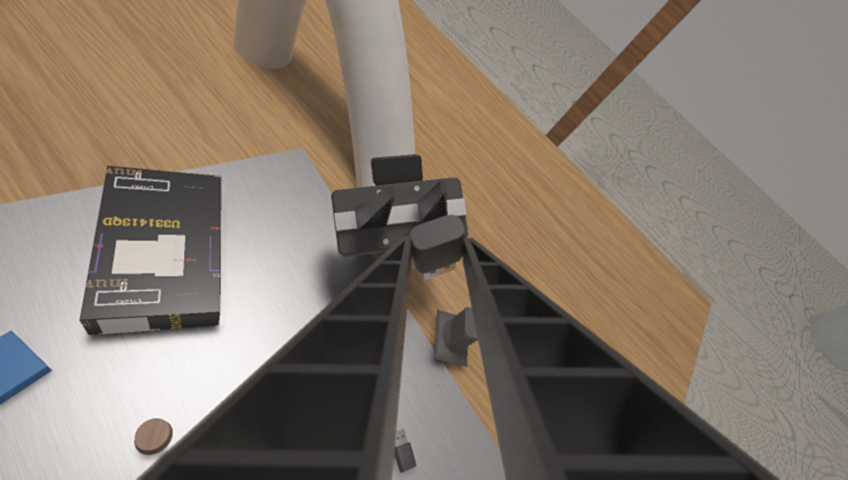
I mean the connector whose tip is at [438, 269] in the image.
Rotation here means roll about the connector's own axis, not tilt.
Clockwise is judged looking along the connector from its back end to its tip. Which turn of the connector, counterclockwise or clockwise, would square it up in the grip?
clockwise

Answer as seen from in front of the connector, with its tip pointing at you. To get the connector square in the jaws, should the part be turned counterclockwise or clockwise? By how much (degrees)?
counterclockwise, 21 degrees

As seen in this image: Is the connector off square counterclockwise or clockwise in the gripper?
counterclockwise
